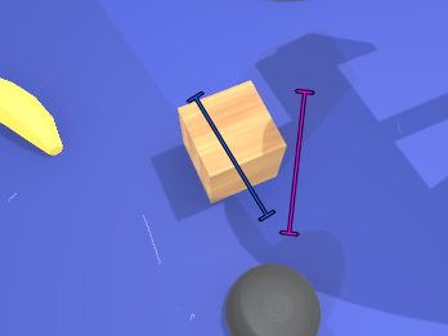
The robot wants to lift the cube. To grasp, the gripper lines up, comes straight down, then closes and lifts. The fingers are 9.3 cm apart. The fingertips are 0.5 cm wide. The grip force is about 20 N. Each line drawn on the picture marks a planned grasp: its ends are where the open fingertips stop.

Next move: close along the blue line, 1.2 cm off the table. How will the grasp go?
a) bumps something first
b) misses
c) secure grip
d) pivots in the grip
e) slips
c
